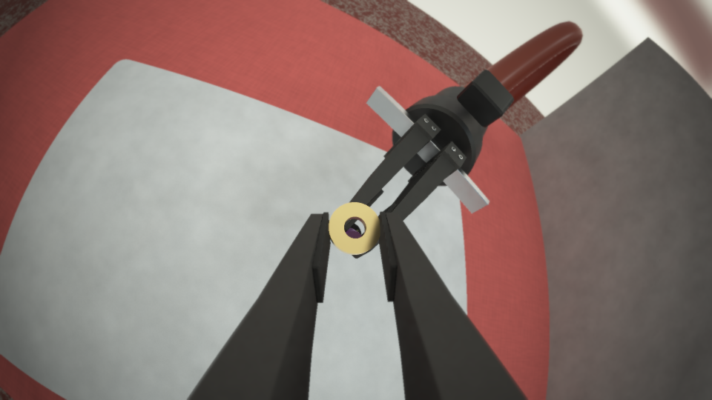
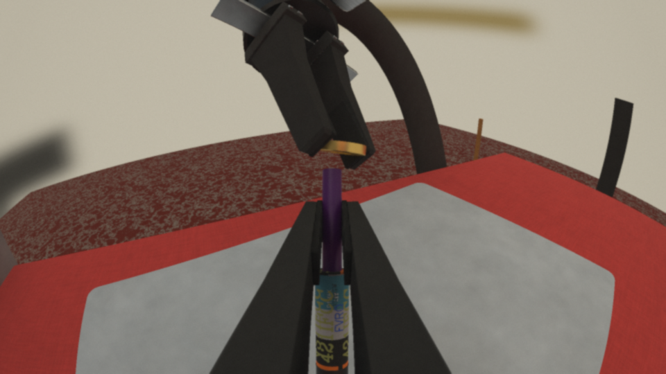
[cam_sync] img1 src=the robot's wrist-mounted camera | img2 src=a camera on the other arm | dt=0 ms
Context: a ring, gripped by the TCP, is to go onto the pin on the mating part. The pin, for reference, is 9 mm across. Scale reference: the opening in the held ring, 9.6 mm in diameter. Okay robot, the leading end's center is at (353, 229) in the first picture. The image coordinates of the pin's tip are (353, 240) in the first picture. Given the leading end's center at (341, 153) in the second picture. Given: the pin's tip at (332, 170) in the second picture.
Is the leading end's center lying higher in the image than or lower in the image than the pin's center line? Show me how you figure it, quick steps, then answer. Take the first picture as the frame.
Leading end at (353, 229), pin at (353, 240)
Gap along the axis ≈ 7.4 mm
Pushed straight on, it lands at (352, 228)
Its miss has a component of 11.8 px up in the image
Scale that way ≈ 2.14 px/mm
Offset = 11.8 / 2.14 = 5.5 mm
=> higher
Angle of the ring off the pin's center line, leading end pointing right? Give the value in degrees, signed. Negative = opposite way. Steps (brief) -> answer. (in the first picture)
Leading end at (353, 229)
10 mm back along its center line: (357, 224)
If it were straight, that would be at (355, 230)
The difference has a component of 2.1 px right
At about 2.48 px/mm, that's 2.1 / 2.48 = 0.8 mm
Its tail end leans asin(0.8 / 10) = 5° that way, so its leading end points left
=> -5
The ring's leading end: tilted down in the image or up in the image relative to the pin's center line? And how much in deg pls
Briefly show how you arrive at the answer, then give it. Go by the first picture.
Leading end at (353, 229)
10 mm back along its center line: (357, 224)
If it were straight, that would be at (355, 230)
The difference has a component of 5.9 px up in the image
At about 2.48 px/mm, that's 5.9 / 2.48 = 2.4 mm
Its tail end leans asin(2.4 / 10) = 14° that way, so its leading end points down in the image
=> down, 14°
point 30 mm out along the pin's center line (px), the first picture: (358, 247)
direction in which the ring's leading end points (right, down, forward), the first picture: [-0.15, 0.30, 0.94]
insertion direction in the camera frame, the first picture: [-0.07, 0.07, 1.00]
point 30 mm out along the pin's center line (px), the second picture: (332, 111)
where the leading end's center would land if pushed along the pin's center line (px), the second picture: (341, 168)
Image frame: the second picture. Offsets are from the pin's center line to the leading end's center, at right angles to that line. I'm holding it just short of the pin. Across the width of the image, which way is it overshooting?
To the right.
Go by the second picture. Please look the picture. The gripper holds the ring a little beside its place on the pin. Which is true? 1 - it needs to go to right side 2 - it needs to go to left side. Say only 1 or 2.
2
